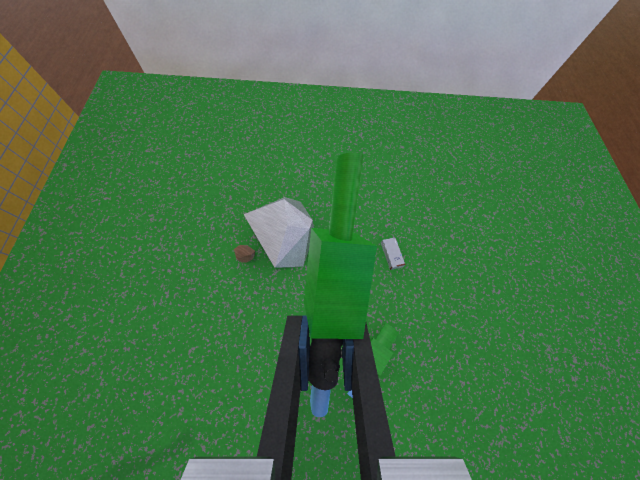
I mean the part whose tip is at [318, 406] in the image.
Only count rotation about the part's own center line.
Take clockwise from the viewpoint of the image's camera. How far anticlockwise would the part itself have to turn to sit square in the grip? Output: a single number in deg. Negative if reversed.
-9
